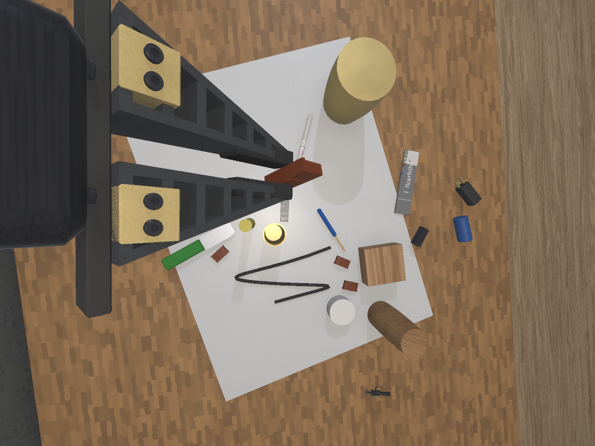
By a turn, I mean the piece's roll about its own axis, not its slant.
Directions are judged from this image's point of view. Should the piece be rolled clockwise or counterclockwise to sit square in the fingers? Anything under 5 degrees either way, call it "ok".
Clockwise
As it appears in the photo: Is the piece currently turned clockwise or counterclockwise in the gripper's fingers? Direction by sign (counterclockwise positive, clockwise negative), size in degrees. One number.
14
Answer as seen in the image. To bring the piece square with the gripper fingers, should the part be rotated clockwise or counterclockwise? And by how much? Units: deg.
Clockwise, 14 degrees
